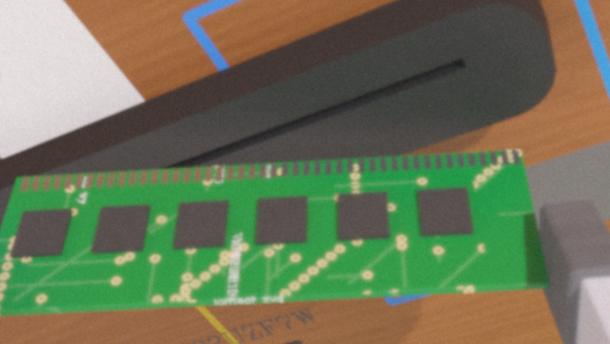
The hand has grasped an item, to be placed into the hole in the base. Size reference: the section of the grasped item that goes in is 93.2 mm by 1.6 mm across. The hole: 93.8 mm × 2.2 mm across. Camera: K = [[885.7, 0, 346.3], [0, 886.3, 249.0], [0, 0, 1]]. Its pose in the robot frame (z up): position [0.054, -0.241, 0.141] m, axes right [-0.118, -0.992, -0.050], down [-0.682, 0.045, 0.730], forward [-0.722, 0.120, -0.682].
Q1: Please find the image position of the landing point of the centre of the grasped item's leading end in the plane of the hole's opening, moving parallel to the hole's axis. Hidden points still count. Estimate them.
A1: [271, 140]

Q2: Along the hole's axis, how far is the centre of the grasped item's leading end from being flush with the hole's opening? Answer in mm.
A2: 7 mm

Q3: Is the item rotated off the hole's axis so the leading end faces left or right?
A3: left

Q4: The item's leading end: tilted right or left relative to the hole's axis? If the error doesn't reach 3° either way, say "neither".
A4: left

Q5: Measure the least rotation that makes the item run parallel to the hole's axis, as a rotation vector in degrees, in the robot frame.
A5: [-4, 3, 0]

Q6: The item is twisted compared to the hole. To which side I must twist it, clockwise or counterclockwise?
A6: Counterclockwise

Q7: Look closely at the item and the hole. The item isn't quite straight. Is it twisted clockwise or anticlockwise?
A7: clockwise

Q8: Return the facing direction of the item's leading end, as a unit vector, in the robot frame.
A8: [0.04, 0.06, -1.00]

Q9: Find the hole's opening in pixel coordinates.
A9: [234, 146]

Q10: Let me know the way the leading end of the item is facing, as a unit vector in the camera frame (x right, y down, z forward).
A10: [-0.02, -0.76, 0.66]

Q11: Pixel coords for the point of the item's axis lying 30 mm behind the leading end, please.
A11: [259, 293]

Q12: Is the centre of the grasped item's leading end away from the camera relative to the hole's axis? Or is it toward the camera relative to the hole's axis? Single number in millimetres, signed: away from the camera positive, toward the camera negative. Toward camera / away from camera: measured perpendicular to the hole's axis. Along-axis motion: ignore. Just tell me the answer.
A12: -3

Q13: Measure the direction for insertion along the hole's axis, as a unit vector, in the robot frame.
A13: [0.00, 0.00, -1.00]

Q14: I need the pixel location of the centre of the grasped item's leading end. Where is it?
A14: [267, 165]

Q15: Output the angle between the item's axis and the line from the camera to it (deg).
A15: 44°

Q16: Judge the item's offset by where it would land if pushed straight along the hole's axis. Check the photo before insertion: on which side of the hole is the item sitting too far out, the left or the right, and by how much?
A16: The right, 7 mm

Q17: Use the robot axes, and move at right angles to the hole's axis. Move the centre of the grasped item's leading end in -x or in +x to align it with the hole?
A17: -x

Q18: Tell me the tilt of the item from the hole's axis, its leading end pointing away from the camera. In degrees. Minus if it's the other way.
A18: -1
